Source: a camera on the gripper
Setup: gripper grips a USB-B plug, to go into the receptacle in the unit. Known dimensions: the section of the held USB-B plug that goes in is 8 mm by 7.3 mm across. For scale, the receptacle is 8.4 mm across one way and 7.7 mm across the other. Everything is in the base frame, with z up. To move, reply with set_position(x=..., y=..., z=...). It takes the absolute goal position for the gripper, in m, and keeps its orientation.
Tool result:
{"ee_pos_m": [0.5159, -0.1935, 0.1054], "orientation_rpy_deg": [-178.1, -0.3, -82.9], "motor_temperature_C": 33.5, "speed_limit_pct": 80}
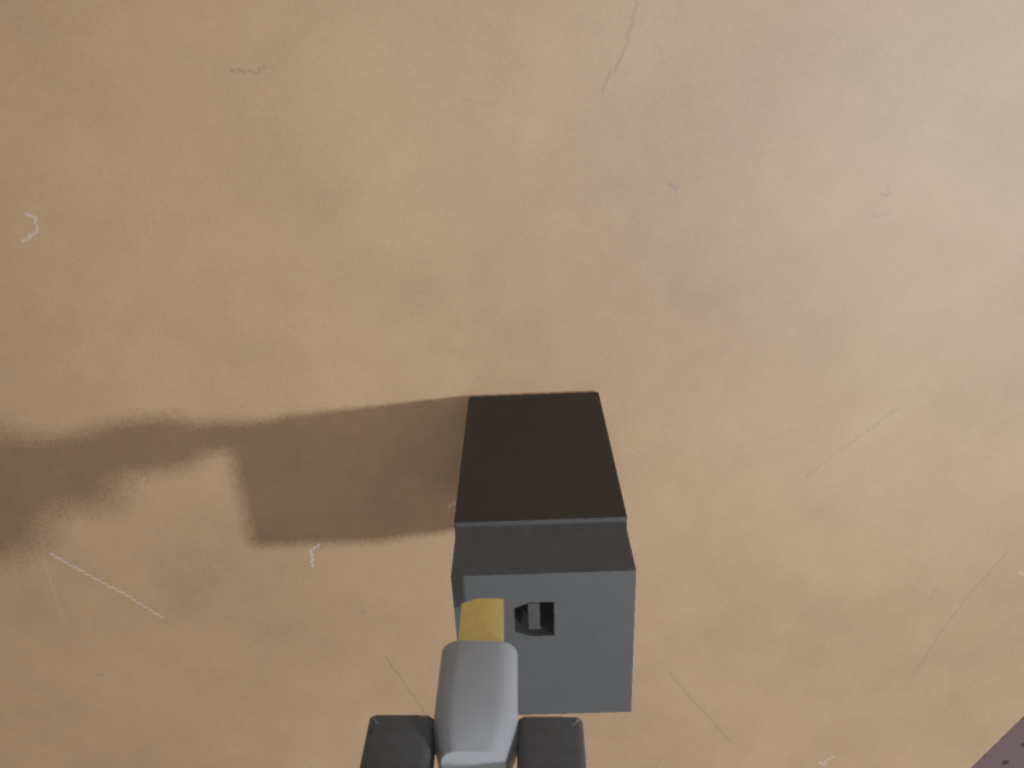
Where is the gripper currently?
[0.5159, -0.1935, 0.1054]

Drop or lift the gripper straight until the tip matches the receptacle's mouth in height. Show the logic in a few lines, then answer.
Now at [0.5159, -0.1935, 0.1054]
Move by [0.0000, 0.0000, -0.0077]
x: 0.5159 + 0.0000 = 0.5159
y: -0.1935 + 0.0000 = -0.1935
z: 0.1054 - 0.0077 = 0.0977
Answer: set_position(x=0.5159, y=-0.1935, z=0.0977)

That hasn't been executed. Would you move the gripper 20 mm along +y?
set_position(x=0.5159, y=-0.1735, z=0.1054)
